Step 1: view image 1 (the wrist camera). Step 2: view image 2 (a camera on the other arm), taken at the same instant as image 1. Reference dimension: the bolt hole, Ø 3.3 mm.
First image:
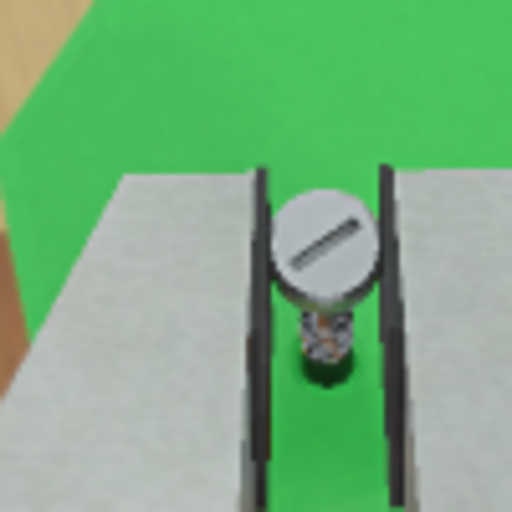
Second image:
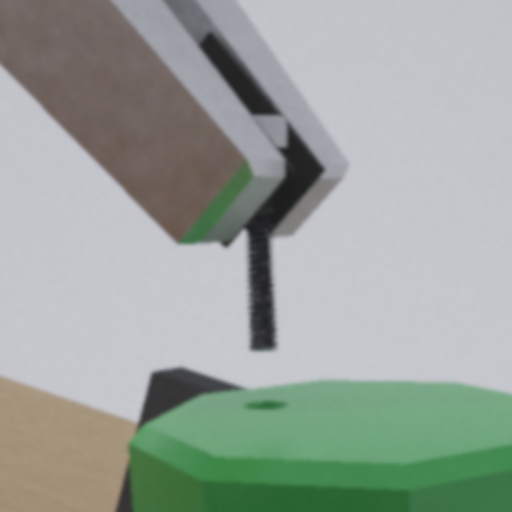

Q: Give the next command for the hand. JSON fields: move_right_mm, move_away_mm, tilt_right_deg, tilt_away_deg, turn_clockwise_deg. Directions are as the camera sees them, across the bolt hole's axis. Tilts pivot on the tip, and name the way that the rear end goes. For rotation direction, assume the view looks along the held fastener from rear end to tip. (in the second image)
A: {"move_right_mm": 0.0, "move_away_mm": 0.0, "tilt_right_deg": 0, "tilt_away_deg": 0, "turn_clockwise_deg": 0}
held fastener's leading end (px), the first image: x=326, y=337
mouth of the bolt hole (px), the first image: x=327, y=358
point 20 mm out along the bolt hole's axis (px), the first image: x=325, y=273
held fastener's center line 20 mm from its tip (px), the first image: x=325, y=246
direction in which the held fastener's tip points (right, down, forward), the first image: [-0.01, 0.29, 0.96]
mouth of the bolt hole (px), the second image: x=265, y=405
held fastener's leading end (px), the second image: x=263, y=350
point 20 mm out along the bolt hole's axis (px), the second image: x=257, y=186
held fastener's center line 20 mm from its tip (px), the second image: x=254, y=123
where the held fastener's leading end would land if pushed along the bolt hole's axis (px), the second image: x=265, y=405
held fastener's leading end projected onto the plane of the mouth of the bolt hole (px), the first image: x=326, y=358
